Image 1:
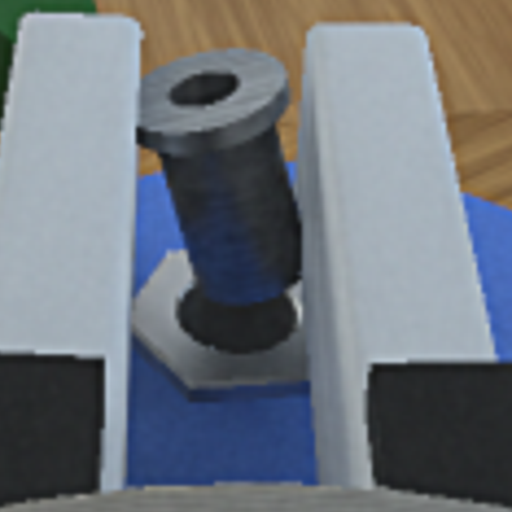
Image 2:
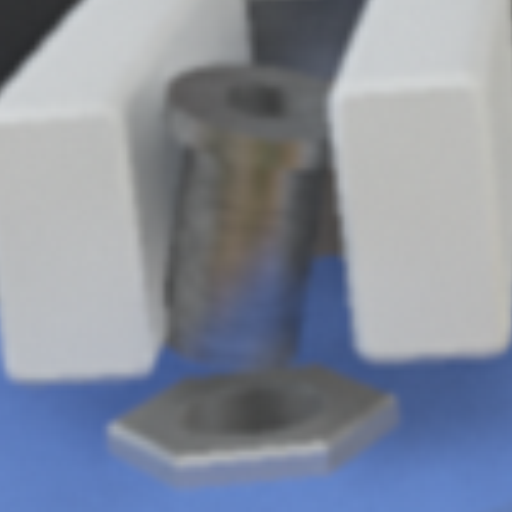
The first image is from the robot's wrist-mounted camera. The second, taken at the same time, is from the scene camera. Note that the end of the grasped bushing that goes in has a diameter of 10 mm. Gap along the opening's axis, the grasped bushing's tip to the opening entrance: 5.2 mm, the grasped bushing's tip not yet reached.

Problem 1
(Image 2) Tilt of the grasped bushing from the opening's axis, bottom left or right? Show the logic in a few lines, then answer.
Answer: Bottom at [228, 338]
10 mm back along its center line: [248, 208]
If it were straight, that would be at [212, 200]
The difference has a component of 34.4 px right
At about 14.44 px/mm, that's 34.4 / 14.44 = 2.4 mm
Its rear end leans asin(2.4 / 10) = 14° that way, so its bottom points left
=> Left

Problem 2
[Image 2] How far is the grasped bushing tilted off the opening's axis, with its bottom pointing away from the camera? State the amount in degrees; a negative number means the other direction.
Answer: 10
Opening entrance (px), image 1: [238, 310]
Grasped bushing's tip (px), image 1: [252, 269]
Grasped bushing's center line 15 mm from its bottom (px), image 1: [212, 121]
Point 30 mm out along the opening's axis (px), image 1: [255, 25]
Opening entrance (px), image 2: [250, 408]
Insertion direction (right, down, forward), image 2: [0.12, 0.98, 0.17]
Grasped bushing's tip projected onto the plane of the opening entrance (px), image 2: [237, 408]
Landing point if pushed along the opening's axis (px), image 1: [249, 313]

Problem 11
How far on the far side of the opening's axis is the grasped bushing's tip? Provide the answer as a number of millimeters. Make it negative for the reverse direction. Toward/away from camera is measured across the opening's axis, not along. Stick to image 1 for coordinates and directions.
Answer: -0.2

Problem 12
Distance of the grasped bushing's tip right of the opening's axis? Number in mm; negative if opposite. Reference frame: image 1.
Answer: 1.0

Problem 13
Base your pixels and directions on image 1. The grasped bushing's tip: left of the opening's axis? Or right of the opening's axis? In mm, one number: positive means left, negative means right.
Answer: -1.0
